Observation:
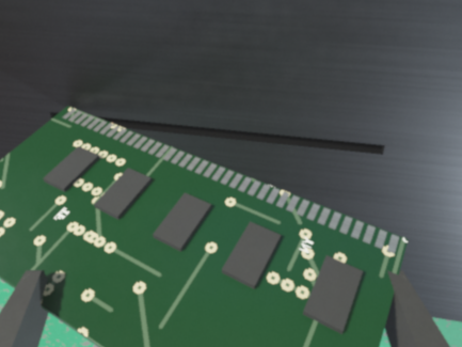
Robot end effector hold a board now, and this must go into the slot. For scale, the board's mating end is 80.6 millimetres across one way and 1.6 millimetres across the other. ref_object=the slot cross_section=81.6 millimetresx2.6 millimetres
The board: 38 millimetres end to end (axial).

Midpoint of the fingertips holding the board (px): (214, 283)
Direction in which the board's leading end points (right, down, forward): [0.50, -0.54, 0.67]
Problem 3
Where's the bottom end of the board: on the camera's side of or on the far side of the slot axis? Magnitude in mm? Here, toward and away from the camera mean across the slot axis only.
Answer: Camera's side, 3 mm
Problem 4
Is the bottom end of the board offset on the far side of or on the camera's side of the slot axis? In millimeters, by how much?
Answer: Camera's side, 3 mm
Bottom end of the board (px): (206, 162)
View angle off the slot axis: 36°
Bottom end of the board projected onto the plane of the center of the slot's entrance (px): (218, 126)
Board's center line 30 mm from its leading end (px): (112, 283)
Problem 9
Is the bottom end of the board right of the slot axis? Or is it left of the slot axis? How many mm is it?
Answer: Right, 2 mm
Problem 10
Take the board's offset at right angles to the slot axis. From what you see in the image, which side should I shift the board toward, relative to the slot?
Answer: The left
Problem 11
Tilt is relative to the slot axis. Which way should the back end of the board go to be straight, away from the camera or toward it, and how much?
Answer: Toward the camera, 15 degrees.
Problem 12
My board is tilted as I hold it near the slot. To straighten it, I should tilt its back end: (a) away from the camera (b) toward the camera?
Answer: b
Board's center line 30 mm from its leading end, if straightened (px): (165, 284)
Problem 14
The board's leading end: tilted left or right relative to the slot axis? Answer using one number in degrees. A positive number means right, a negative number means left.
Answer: 16
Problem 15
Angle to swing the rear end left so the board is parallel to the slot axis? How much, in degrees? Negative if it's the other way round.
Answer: -16
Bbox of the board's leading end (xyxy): [73, 107, 397, 239]
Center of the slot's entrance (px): (206, 132)
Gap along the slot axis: 14 mm
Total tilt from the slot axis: 22°
